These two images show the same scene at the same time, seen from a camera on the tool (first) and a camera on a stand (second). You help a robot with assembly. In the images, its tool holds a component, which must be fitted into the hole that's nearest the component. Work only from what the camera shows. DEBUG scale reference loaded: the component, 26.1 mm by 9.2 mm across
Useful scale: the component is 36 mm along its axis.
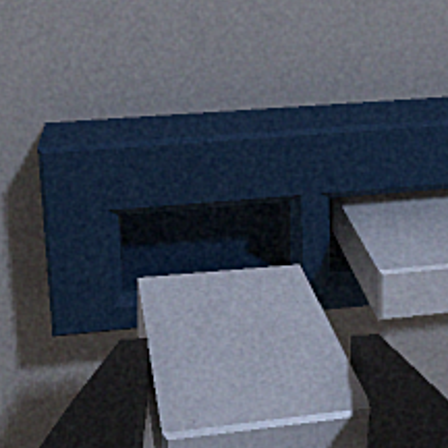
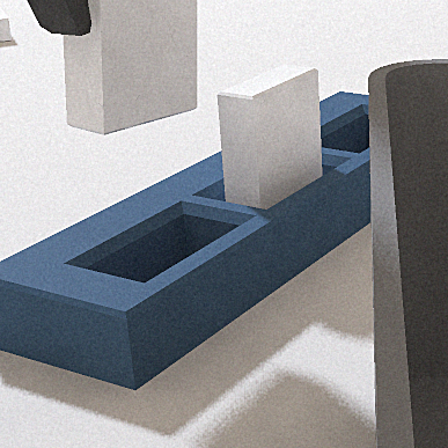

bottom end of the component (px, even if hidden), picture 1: [219, 295]
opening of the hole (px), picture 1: [207, 251]
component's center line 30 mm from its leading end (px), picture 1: [258, 420]
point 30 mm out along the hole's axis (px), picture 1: [223, 338]
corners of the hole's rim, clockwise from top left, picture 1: [117, 219], [291, 205], [292, 281], [122, 297]
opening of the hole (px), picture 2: [164, 238]
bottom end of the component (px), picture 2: [134, 118]
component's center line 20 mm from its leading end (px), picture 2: [132, 12]
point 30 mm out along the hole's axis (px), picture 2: [148, 91]
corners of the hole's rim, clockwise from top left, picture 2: [78, 261], [182, 205], [243, 217], [143, 276]
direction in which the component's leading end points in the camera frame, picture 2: [-0.06, 0.92, 0.39]
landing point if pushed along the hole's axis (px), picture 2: [148, 234]
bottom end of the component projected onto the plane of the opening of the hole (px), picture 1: [206, 230]

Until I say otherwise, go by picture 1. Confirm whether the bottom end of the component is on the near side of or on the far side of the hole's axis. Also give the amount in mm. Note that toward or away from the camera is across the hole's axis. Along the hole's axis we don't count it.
near side, 4.1 mm

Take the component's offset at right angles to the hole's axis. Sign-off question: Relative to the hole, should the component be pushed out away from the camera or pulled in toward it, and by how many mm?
Out away from the camera, 4.1 mm

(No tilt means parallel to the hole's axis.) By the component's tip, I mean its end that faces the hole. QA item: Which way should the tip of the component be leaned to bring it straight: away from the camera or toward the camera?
The tip should be leaned 4° away from the camera.

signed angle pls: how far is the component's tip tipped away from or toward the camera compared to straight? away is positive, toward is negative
-4°

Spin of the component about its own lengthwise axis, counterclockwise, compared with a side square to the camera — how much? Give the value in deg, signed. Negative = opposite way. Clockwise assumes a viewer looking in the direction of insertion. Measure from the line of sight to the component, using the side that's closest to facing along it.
-17

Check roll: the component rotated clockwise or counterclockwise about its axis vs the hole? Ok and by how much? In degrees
clockwise, 3°

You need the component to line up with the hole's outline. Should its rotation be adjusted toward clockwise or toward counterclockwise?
It should be adjusted toward counterclockwise.
